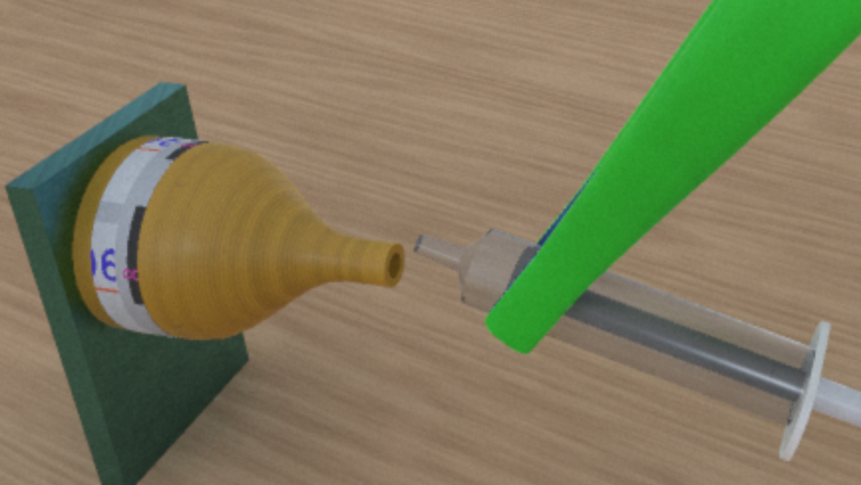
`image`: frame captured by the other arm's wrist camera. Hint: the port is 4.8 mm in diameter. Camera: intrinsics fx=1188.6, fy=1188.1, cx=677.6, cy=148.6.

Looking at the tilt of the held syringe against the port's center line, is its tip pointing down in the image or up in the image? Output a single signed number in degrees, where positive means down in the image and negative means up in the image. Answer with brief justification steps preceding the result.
Tip at (418, 243)
50 mm back along its center line: (683, 343)
If it were straight, that would be at (693, 278)
The difference has a component of 66.3 px down in the image
At about 5.92 px/mm, that's 66.3 / 5.92 = 11.2 mm
Its back end leans asin(11.2 / 50) = 13° that way, so its tip points up in the image
Final answer: -13
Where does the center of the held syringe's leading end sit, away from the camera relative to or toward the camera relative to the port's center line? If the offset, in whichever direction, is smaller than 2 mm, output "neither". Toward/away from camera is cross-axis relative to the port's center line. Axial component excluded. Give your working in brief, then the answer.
Tip at (418, 243), port at (394, 265)
Gap along the axis ≈ 10.4 mm
Pushed straight in, it lands at (364, 236)
Its miss has a component of 34.1 px toward the camera
Scale that way ≈ 2.47 px/mm
Offset = 34.1 / 2.47 = 13.8 mm
Final answer: toward
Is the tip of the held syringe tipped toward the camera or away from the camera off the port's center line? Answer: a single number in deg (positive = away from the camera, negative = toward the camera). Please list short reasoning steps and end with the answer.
If it were straight, the held syringe would be seen about 65° from end-on
It's seen about 76° from end-on
Its back end leans 76 - 65 = 11° away from the camera, so its tip points toward the camera
Final answer: -11
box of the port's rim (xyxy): [388, 252, 400, 278]
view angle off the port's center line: 65°
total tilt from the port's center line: 17°
